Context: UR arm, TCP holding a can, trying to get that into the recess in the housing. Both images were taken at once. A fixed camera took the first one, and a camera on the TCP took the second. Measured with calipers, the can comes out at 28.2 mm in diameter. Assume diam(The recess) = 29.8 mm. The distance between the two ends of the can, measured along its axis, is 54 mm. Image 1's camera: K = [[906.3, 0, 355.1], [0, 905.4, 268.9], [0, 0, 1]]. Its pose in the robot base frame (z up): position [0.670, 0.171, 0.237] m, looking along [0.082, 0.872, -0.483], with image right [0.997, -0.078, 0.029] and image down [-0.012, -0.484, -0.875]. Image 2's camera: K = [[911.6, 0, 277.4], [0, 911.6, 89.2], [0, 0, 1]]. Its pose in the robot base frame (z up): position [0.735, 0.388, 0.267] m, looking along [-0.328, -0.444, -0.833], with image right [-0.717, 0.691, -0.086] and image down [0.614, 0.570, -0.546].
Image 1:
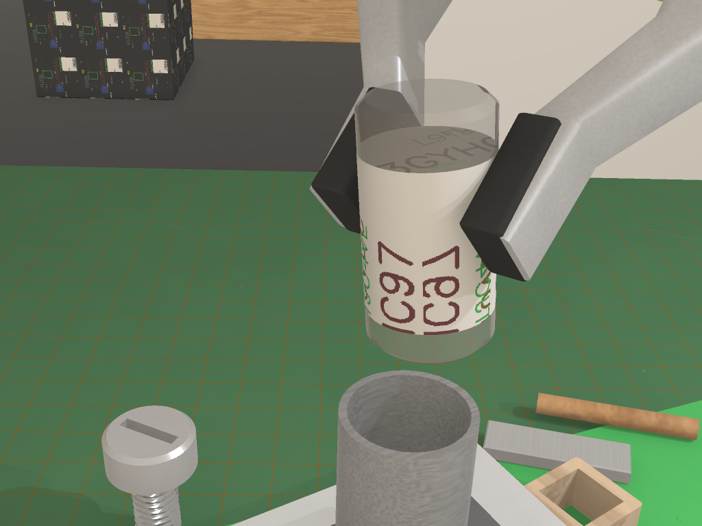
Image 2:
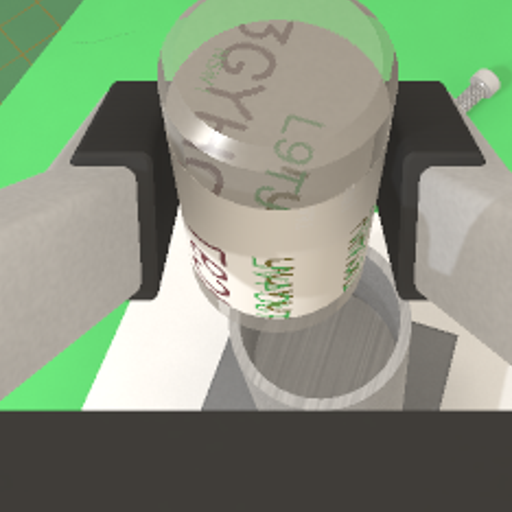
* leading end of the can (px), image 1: (430, 333)
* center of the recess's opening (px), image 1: (409, 411)
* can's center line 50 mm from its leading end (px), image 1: (426, 114)
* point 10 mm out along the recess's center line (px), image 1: (411, 377)
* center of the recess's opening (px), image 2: (319, 316)
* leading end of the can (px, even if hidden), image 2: (277, 252)
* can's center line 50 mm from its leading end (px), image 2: (277, 75)
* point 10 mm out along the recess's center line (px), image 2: (316, 297)
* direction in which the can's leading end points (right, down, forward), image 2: [0.00, 0.57, 0.82]
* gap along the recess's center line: 25.5 mm
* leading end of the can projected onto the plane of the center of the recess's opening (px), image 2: (289, 307)
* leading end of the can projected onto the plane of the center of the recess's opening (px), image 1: (422, 424)
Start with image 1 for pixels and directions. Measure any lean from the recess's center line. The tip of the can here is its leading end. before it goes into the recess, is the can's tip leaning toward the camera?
yes
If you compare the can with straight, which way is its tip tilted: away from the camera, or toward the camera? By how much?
Toward the camera, 2 degrees
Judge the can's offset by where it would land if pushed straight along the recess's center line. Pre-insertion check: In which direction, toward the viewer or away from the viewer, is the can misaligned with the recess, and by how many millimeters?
Toward the viewer, 4.7 mm
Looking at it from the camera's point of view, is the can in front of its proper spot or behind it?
front
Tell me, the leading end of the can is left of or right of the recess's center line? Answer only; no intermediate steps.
right
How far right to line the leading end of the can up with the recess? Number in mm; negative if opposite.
-3.5
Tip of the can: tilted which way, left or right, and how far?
5° to the right
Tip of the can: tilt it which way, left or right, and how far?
5° to the left
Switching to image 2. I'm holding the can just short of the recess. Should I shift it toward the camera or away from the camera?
I should shift it toward the camera.
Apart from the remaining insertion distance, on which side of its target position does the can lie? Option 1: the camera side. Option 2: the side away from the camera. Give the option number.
2
